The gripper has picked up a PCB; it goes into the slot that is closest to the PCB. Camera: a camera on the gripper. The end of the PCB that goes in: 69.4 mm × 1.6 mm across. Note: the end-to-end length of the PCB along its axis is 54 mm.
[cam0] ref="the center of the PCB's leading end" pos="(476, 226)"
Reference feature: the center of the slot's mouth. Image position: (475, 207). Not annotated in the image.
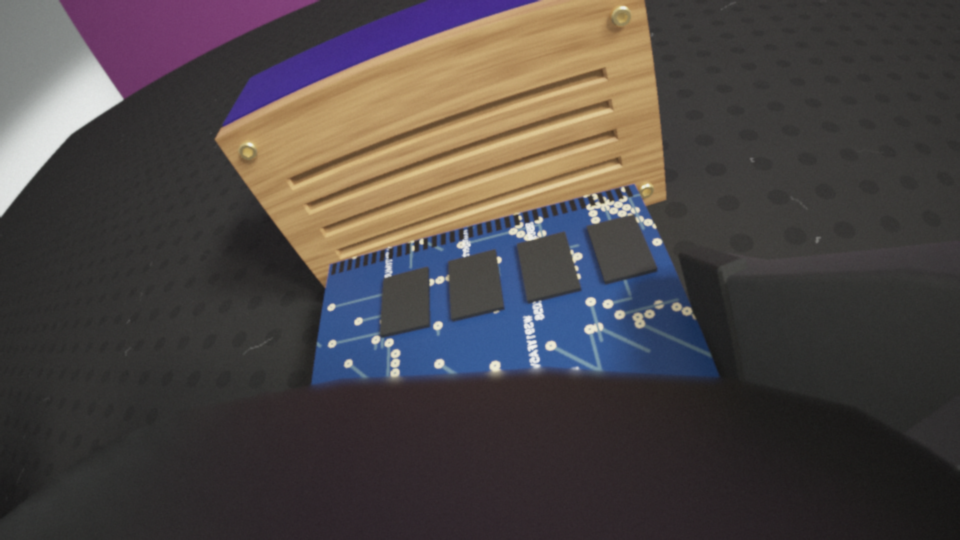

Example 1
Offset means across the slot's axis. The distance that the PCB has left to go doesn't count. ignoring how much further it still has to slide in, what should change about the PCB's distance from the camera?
make it farther
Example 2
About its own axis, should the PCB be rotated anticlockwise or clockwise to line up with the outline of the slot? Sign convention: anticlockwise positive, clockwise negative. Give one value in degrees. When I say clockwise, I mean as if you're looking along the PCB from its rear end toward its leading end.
1
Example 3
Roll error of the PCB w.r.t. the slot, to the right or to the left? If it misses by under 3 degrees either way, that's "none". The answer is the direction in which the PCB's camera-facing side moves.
none
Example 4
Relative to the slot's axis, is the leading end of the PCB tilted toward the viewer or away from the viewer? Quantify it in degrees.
1 degree toward
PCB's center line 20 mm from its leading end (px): (484, 297)
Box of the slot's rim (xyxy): [341, 160, 615, 255]
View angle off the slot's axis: 39 degrees
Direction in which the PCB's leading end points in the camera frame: [-0.08, -0.72, 0.69]
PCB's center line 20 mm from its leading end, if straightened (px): (490, 295)
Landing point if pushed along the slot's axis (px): (471, 200)
